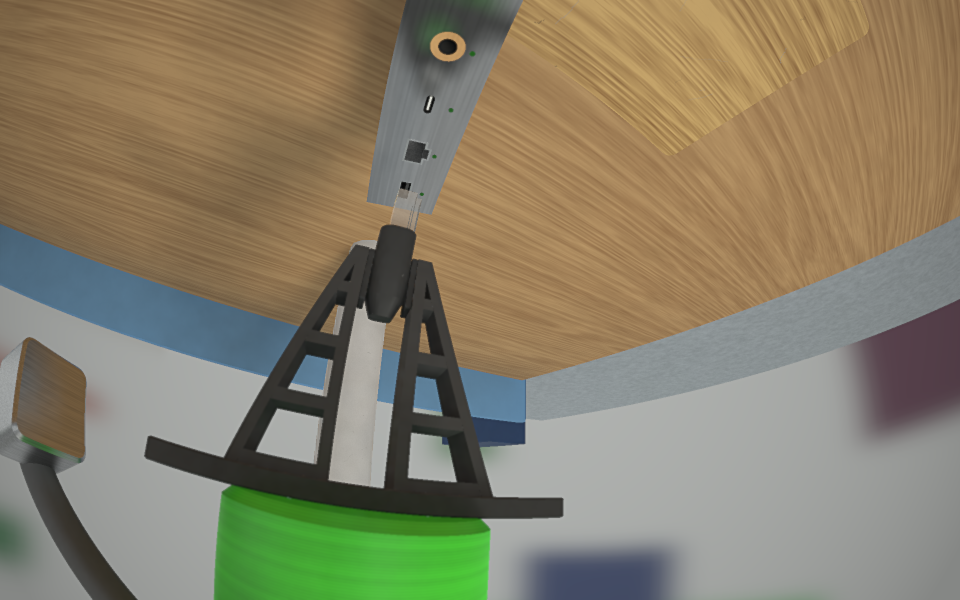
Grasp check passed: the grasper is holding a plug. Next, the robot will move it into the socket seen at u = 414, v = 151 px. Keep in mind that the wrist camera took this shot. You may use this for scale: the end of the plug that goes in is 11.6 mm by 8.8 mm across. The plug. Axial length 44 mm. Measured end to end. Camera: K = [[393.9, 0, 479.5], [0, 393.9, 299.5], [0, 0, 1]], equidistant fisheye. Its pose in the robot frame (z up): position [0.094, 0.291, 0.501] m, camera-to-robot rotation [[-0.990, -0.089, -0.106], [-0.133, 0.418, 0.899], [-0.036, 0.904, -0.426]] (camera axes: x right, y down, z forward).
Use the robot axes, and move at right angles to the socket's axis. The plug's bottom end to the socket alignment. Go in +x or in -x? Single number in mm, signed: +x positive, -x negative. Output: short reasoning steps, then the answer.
Move right ≈ 0.0 mm, along [-0.99, 0.14, 0.00]
Move away from the camera ≈ 10.2 mm, along [0.14, 0.99, 0.00]
x: 0.0 × -0.99 + 10.2 × 0.14 = 1.4 mm
Answer: 1.4
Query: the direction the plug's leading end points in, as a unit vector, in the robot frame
[-0.07, -0.15, -0.99]
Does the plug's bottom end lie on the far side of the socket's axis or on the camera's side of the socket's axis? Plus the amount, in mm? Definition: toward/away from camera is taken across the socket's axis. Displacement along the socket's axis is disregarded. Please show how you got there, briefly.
Leading end at (405, 198), socket at (414, 151)
Gap along the axis ≈ 34.3 mm
Pushed straight in, it lands at (418, 134)
Its miss has a component of 17.5 px towards the camera
Scale that way ≈ 1.72 px/mm
Offset = 17.5 / 1.72 = 10.2 mm
Answer: 10.2 mm to the camera's side
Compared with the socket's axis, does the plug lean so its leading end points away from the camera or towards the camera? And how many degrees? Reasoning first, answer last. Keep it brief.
If it were straight, the plug would be seen about 51° from end-on
It's seen about 60° from end-on
Its rear end leans 60 - 51 = 9° away from the camera, so its leading end points towards the camera
Answer: 9° towards
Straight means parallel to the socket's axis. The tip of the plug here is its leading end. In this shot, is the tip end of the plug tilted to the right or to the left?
It's tilted to the right.
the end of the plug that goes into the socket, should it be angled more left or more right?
left
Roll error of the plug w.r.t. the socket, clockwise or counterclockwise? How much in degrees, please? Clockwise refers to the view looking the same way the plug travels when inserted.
3° clockwise
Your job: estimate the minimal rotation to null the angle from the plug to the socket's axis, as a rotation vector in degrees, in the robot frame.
[9, -4, 0]
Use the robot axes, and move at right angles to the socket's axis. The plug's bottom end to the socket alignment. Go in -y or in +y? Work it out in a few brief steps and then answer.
Move right ≈ 0.0 mm, along [-0.99, 0.14, 0.00]
Move away from the camera ≈ 10.2 mm, along [0.14, 0.99, 0.00]
y: 0.0 × 0.14 + 10.2 × 0.99 = 10.1 mm
Answer: +y
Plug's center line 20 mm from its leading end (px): (394, 248)
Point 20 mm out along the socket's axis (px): (408, 186)
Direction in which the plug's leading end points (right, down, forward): [0.12, -0.95, 0.29]
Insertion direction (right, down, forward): [0.04, -0.90, 0.43]
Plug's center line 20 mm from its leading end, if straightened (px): (397, 245)
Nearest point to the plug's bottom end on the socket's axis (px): (402, 214)
